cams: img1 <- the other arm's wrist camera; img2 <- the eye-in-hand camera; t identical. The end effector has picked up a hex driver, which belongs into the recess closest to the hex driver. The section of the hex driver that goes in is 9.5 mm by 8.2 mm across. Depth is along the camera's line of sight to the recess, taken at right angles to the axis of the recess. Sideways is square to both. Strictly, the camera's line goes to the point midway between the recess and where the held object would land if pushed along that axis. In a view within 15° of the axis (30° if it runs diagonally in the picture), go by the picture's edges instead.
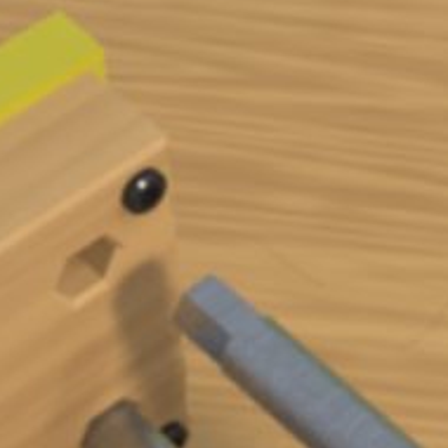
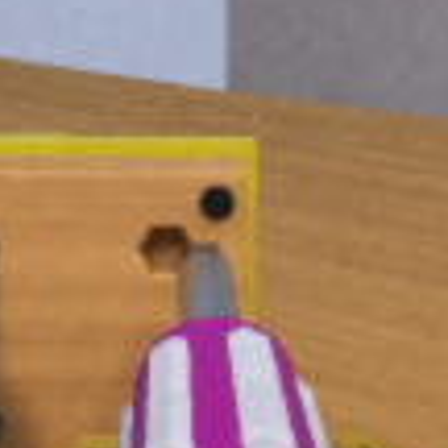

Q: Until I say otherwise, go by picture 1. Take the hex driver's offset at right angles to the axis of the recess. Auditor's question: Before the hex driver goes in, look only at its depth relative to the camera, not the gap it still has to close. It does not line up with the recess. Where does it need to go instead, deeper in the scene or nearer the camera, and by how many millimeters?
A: Nearer the camera, 1 mm
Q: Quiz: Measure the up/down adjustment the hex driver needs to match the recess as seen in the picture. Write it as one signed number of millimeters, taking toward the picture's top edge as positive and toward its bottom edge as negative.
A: -7 mm
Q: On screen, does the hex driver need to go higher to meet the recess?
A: No
